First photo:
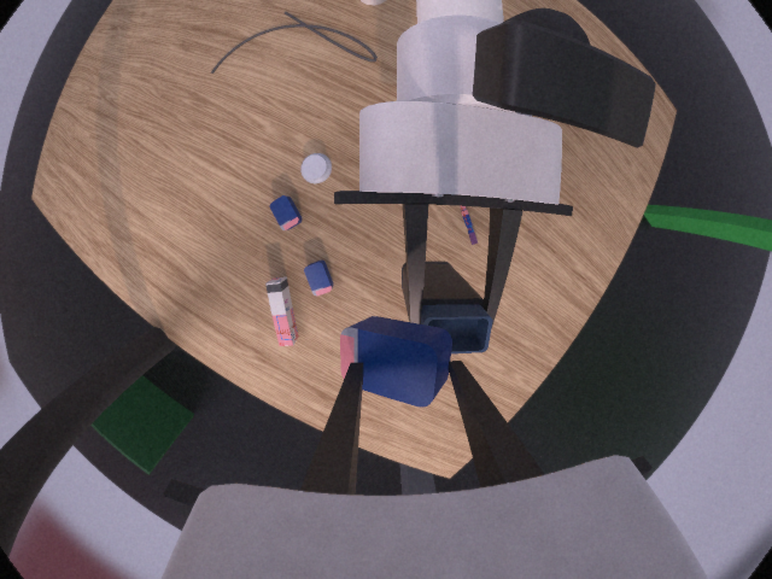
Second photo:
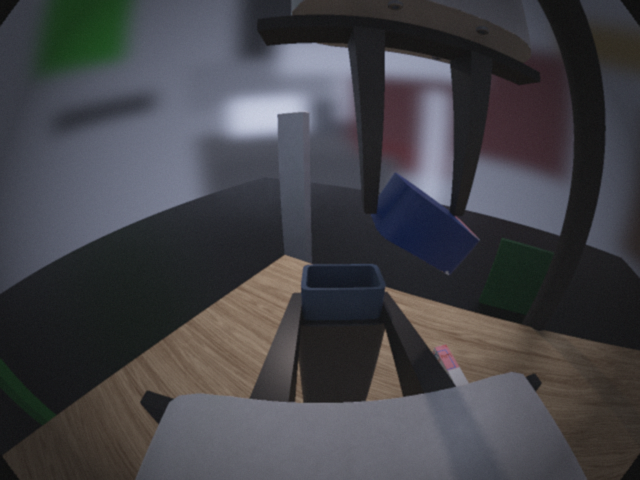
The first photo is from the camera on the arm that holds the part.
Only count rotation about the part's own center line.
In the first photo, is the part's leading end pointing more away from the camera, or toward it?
Away
